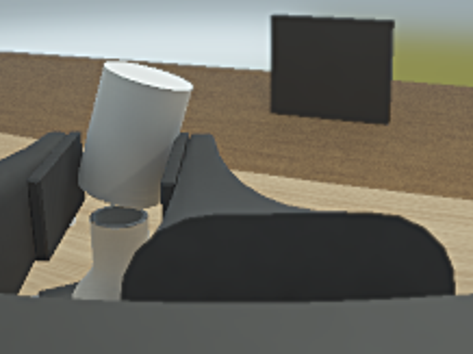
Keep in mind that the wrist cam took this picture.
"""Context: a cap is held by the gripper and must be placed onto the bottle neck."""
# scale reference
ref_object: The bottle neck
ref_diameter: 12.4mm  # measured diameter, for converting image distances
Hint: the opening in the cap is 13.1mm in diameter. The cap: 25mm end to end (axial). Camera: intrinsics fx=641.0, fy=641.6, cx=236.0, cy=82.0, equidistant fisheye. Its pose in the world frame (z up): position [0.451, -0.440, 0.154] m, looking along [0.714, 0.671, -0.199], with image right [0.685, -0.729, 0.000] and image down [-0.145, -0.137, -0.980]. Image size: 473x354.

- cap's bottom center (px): [118, 190]
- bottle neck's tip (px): [118, 215]
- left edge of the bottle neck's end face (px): [89, 216]
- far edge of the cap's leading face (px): [118, 174]
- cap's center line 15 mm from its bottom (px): [136, 122]
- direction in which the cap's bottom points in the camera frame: [-0.28, 0.95, 0.16]
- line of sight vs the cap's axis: 69°
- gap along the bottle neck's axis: 5 mm
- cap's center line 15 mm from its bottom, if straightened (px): [115, 120]
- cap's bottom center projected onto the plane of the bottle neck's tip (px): [120, 212]
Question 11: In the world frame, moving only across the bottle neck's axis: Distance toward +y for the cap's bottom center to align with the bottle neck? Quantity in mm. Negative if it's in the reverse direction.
-1
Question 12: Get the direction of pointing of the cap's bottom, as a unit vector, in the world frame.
[-0.21, 0.18, -0.96]
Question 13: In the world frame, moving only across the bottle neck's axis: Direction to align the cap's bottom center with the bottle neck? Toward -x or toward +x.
-x
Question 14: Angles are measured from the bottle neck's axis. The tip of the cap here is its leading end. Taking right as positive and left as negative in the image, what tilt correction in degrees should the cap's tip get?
16°
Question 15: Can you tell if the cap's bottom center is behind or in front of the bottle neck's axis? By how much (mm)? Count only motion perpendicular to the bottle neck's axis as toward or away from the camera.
1 mm behind
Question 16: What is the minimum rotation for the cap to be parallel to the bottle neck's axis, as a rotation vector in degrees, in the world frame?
[-11, -12, 0]
